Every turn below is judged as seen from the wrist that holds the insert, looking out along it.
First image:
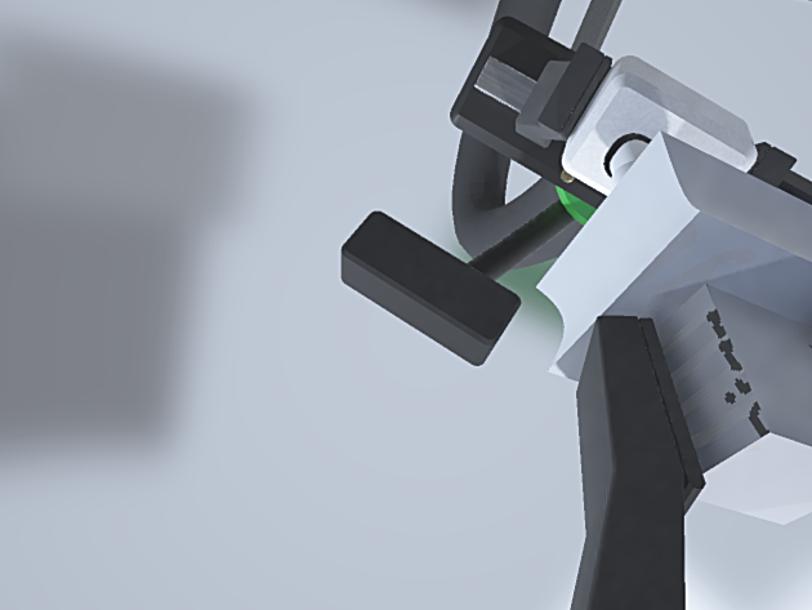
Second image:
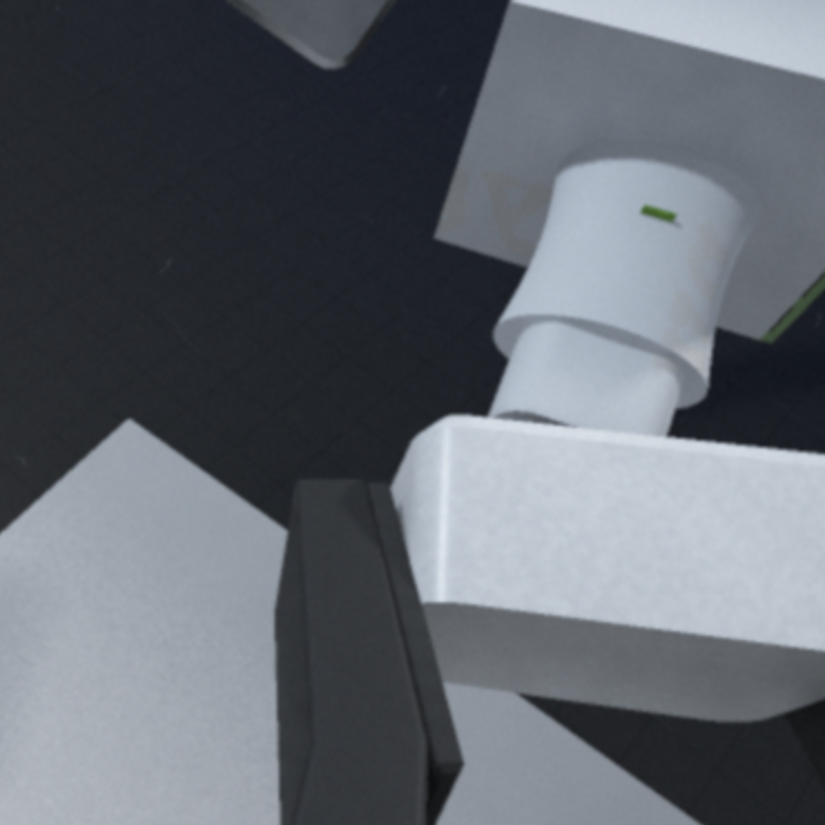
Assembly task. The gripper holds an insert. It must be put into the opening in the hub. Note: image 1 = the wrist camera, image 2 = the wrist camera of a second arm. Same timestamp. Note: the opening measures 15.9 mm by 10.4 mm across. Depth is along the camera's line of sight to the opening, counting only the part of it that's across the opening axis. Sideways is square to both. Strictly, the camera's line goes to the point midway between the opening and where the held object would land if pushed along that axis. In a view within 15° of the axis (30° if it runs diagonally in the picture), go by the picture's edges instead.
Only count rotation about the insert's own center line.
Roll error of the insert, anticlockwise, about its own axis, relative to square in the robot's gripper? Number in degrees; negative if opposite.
-25

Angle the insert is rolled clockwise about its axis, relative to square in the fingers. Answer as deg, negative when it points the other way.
25
